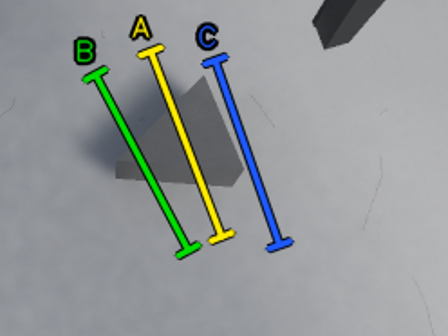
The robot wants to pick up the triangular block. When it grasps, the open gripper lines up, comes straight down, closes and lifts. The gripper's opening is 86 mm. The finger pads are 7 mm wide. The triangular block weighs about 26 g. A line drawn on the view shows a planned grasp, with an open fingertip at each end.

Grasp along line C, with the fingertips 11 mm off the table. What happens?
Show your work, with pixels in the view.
Open fingertips: [215, 60] and [279, 245]
Way in: clear.
Between the pads: nothing. They close 5 mm to the side of it.
Answer: The fingers miss it, and close on air.
